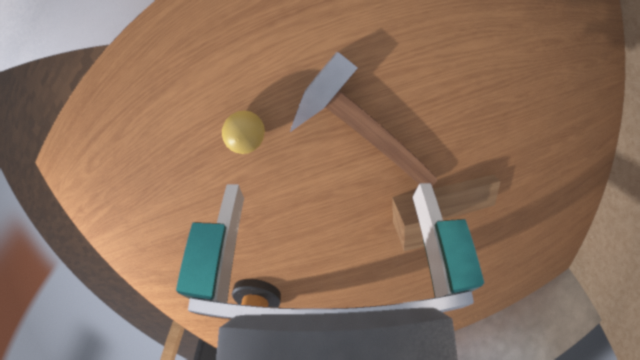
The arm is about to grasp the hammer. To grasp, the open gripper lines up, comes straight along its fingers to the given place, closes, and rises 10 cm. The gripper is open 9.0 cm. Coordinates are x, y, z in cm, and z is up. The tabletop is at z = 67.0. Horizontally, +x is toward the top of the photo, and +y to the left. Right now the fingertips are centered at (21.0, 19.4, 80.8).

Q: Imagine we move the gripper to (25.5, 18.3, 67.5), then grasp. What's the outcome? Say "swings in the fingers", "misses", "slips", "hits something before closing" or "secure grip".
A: secure grip
